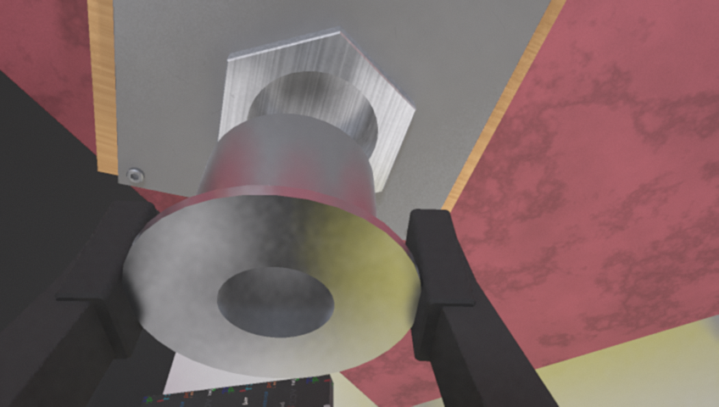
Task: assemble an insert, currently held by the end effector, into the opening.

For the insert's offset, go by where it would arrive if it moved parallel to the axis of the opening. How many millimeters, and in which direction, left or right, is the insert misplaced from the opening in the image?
4 mm, left
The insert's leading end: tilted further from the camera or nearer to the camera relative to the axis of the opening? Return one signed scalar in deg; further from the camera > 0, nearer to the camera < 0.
-2
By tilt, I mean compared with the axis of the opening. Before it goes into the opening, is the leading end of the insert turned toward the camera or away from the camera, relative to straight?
toward
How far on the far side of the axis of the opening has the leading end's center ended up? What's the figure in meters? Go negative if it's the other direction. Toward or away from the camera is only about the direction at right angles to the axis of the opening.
-0.007
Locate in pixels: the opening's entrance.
(312, 133)
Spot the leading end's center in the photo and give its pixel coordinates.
(291, 185)
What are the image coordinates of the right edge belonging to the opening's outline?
(376, 141)
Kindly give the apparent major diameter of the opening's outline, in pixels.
132 px
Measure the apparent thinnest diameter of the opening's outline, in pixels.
113 px
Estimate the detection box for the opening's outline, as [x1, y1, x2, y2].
[246, 71, 377, 184]
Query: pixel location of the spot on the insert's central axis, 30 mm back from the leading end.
(277, 297)
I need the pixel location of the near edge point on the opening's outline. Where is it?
(320, 72)
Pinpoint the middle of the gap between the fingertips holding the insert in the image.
(286, 236)
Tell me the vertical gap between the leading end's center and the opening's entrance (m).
0.035 m
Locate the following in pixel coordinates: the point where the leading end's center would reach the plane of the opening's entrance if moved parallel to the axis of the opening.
(301, 108)
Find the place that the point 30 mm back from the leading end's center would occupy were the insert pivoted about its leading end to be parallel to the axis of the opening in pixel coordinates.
(276, 293)
